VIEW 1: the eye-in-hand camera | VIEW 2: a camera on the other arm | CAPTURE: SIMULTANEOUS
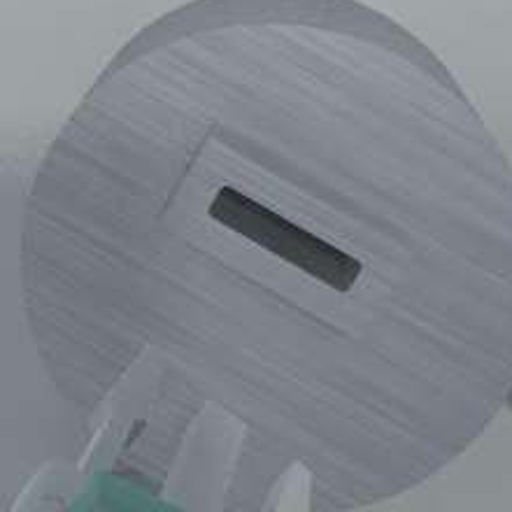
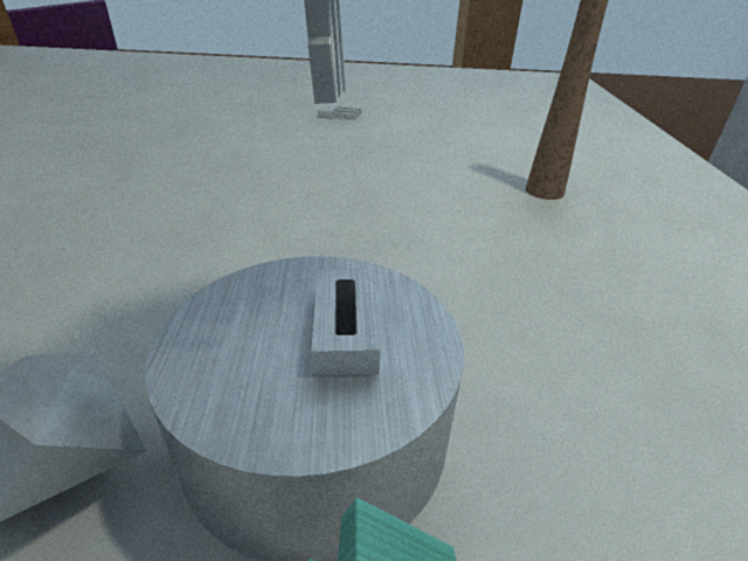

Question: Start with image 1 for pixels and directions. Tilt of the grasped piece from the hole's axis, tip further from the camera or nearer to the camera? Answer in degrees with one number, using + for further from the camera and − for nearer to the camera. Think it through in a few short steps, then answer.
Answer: Tip at [217, 424]
10 mm back along its center line: [198, 478]
If it were straight, that would be at [211, 479]
The difference has a component of 1.0 px further from the camera
At about 9.09 px/mm, that's 1.0 / 9.09 = 0.1 mm
Its back end leans asin(0.1 / 10) = 1° that way, so its tip points nearer to the camera
Answer: -1
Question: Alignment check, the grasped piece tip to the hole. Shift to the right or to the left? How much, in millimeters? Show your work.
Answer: Tip at [217, 424], hole at [284, 238]
Gap along the axis ≈ 55.4 mm
Pushed straight in, it lands at [238, 232]
Its miss has a component of 46.3 px to the left
Scale that way ≈ 6.21 px/mm
Offset = 46.3 / 6.21 = 7.5 mm
Answer: Right, 7.5 mm
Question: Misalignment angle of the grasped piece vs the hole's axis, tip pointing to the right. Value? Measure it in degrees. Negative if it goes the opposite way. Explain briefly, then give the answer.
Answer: Tip at [217, 424]
10 mm back along its center line: [198, 478]
If it were straight, that would be at [211, 479]
The difference has a component of 13.2 px to the left
At about 9.84 px/mm, that's 13.2 / 9.84 = 1.3 mm
Its back end leans asin(1.3 / 10) = 7° that way, so its tip points to the right
Answer: 7
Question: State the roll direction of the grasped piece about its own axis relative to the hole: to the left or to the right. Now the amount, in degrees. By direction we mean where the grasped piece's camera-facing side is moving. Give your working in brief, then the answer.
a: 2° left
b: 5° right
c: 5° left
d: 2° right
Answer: Across its tip, its midline runs from [136, 360] to [300, 489]
Matched to the hole, that would run from [132, 367] to [305, 483]
So it's rolled about 5° to the right
Answer: b
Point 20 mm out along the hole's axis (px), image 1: [284, 293]
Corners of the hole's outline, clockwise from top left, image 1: [223, 183], [364, 264], [345, 294], [205, 213]
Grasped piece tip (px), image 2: [331, 96]
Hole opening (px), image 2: [345, 305]
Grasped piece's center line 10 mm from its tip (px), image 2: [327, 48]
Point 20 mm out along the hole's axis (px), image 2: [345, 244]
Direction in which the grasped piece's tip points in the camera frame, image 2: [0.05, 0.88, 0.47]
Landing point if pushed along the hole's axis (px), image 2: [335, 291]
